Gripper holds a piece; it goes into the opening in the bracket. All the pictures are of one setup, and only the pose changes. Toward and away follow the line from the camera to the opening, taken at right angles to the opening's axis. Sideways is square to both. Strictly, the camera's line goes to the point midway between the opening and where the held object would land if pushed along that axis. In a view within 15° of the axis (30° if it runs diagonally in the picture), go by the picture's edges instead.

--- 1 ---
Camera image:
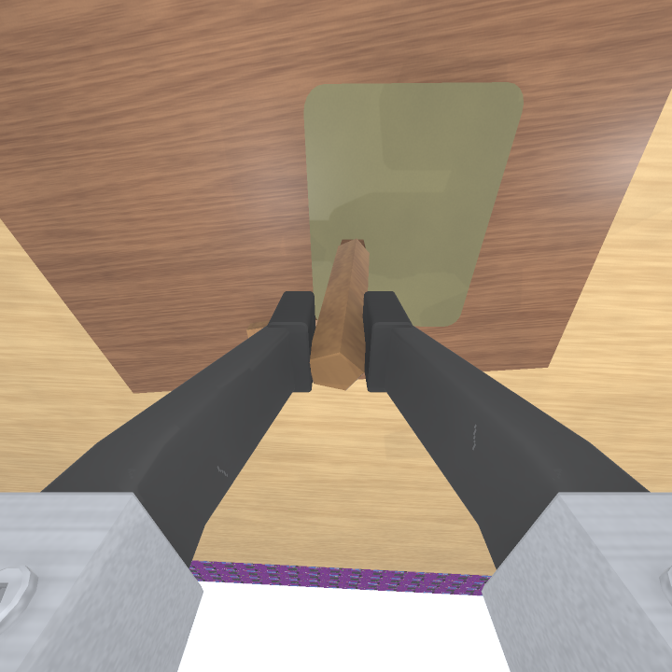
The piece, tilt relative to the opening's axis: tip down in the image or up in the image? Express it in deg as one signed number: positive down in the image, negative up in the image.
-9
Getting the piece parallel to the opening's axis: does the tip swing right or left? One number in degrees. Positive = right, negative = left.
-5

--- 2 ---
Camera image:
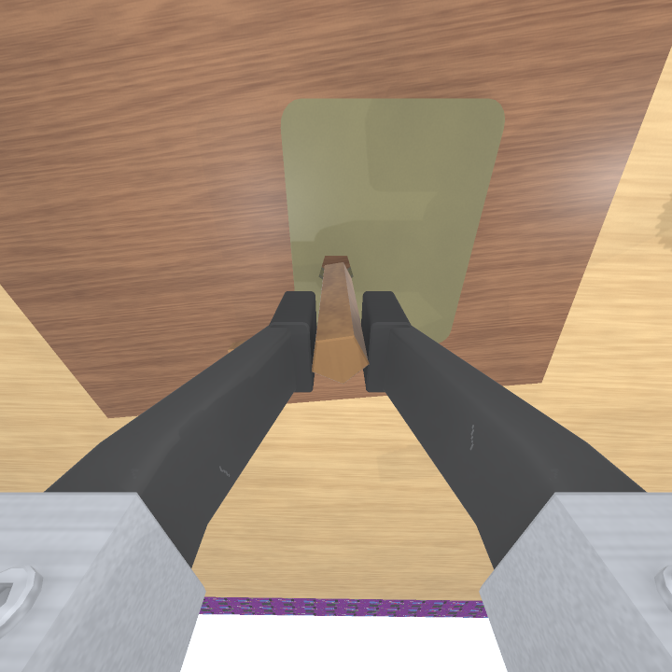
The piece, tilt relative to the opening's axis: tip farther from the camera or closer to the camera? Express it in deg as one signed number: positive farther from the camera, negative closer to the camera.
1
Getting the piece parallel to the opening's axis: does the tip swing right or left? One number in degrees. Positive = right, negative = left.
0

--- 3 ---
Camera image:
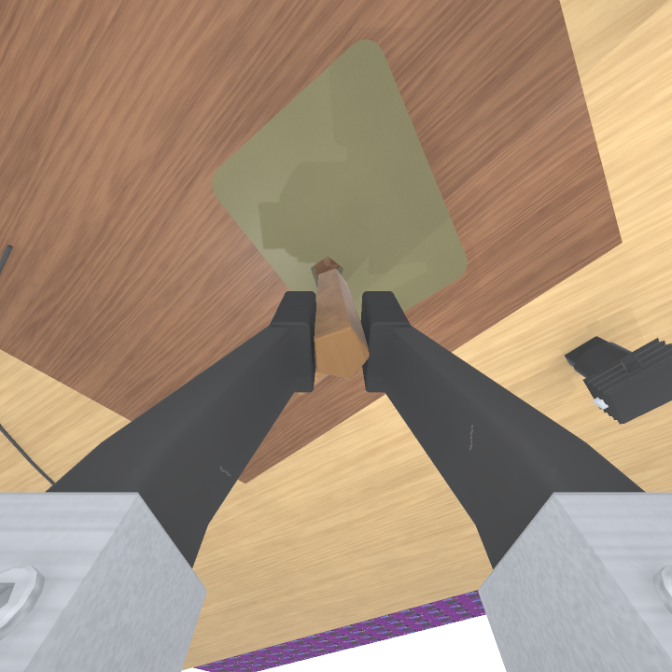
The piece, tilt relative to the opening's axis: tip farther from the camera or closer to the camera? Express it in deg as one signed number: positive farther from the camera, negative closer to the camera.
3
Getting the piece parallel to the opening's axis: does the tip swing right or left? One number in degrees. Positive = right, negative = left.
0

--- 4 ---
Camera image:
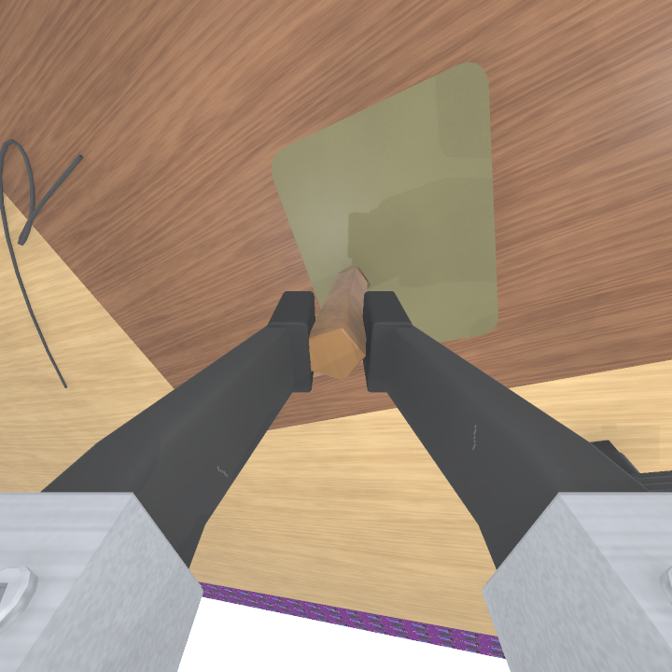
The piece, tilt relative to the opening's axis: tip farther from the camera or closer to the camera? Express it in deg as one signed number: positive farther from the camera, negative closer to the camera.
5
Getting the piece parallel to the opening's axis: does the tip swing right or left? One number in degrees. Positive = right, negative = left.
3

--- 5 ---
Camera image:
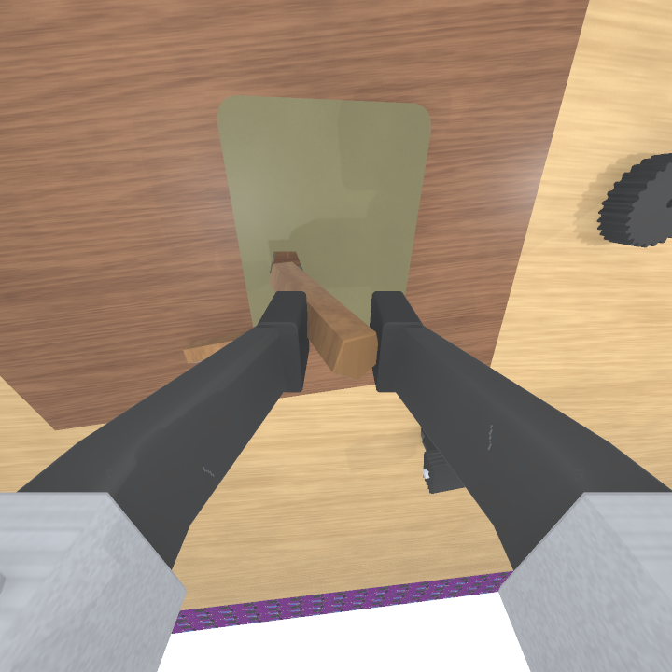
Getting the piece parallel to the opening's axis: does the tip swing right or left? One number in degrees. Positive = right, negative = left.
19

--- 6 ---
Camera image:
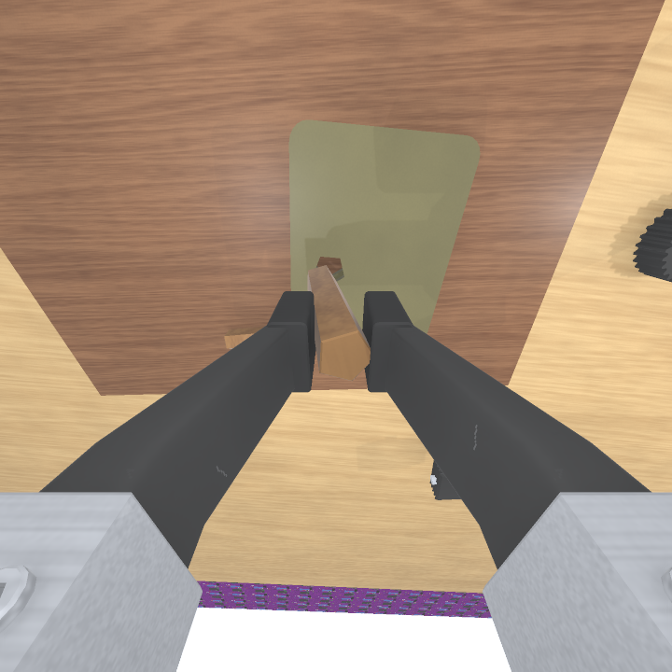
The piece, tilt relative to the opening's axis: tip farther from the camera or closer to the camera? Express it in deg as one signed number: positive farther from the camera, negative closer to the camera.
4
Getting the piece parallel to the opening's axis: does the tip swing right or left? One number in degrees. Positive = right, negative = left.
8

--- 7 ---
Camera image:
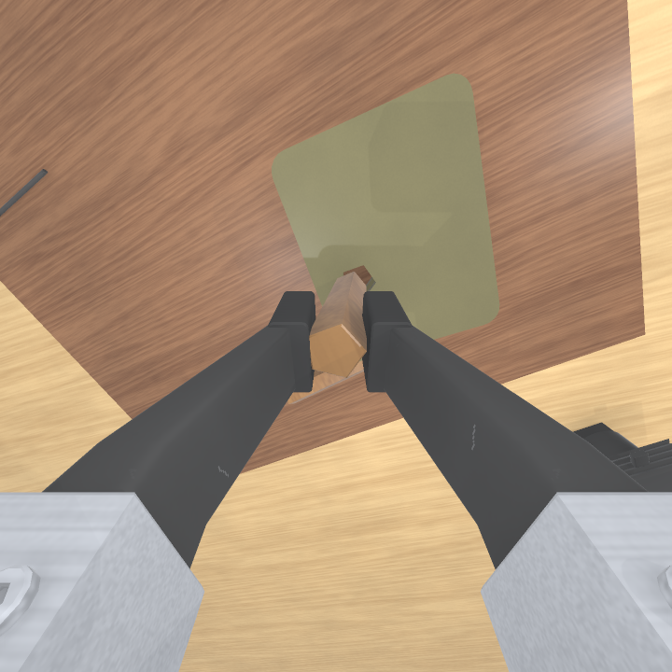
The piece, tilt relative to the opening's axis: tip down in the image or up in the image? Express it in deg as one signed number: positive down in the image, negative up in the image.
-2
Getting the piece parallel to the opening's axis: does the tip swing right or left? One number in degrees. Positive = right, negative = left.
-4

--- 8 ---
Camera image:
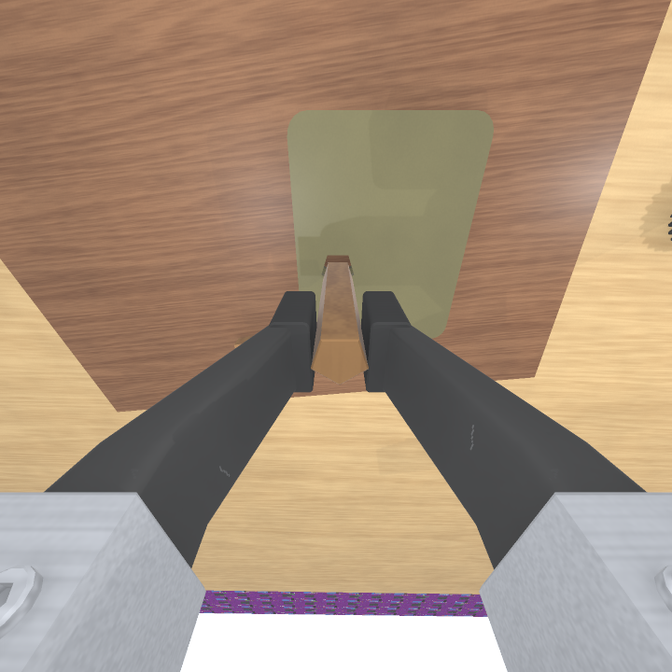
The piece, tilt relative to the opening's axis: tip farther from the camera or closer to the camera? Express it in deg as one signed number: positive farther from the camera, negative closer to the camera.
0
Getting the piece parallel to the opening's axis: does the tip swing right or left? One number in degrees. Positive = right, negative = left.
0
